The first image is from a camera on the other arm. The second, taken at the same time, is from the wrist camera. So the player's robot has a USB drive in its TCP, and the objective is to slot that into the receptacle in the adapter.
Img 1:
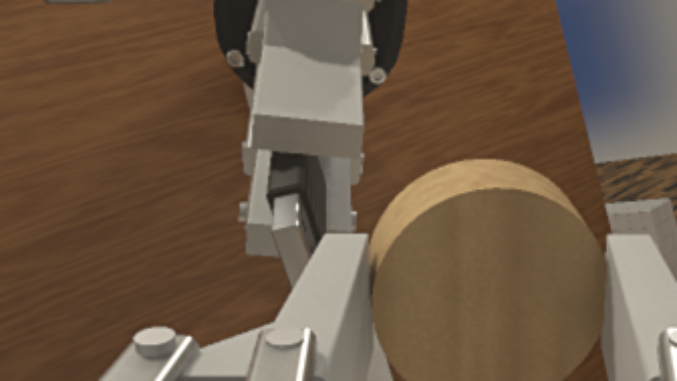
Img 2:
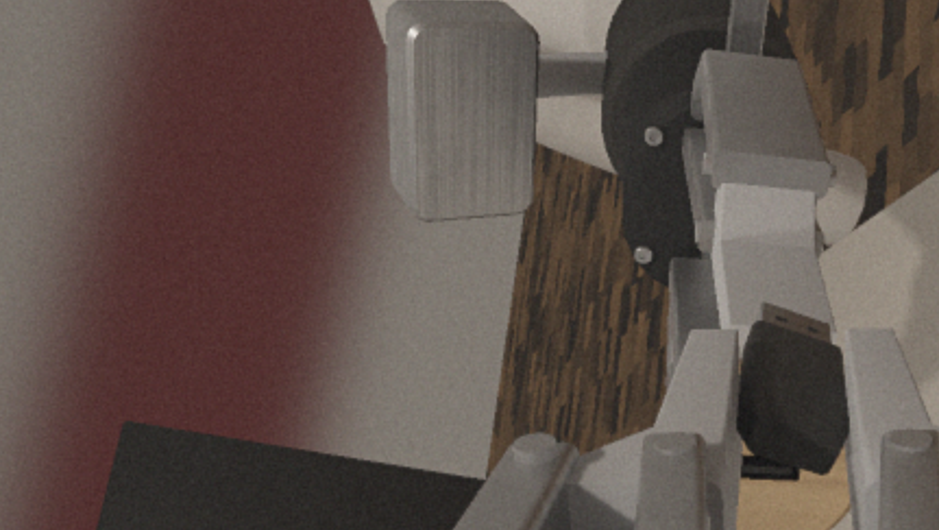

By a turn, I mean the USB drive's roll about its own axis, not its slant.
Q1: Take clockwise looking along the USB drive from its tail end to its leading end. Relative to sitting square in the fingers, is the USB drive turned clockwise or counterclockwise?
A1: clockwise
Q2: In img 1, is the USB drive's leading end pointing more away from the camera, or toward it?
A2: toward
